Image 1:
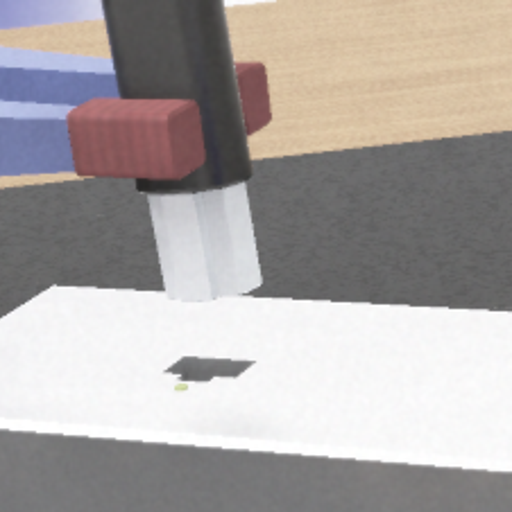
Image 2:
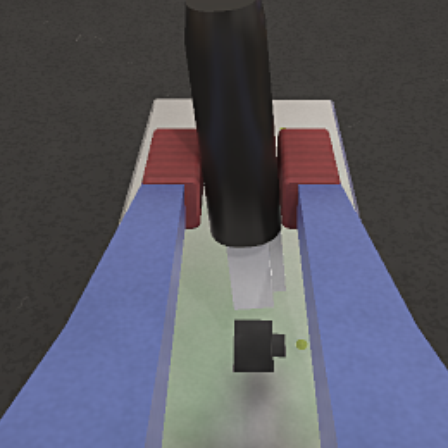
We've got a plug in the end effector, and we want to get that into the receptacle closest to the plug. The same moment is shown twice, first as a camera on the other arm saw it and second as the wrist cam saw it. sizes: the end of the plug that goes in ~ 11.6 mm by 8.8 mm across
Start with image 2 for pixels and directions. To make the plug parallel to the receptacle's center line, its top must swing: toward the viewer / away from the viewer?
away

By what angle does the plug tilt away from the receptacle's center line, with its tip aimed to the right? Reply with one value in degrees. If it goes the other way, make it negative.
+5

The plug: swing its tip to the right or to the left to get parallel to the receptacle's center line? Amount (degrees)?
5° left

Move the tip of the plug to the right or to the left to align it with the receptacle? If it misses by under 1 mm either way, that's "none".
none

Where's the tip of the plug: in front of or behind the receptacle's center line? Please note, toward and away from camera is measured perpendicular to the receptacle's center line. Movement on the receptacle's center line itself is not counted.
behind

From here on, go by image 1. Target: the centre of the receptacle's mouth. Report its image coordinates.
(209,367)

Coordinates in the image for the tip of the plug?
(214,292)

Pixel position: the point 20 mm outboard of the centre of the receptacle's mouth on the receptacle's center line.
(190,231)

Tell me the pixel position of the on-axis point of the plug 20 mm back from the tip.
(189,148)

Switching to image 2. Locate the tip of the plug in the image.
(253,283)

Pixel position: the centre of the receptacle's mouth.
(253,344)

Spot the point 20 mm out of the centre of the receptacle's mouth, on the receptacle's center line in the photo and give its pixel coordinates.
(253,250)

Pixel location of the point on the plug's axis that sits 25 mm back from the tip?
(240,165)

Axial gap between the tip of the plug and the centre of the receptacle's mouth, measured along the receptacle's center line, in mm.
11.2 mm

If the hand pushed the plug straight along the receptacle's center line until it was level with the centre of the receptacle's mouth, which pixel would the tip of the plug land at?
(253,334)

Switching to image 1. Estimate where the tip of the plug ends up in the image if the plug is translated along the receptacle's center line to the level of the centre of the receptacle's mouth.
(225,368)

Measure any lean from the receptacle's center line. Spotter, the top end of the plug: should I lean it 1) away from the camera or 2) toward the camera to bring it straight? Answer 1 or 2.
2

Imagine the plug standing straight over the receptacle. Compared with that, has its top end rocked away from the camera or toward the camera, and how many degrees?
Away from the camera, 7 degrees.
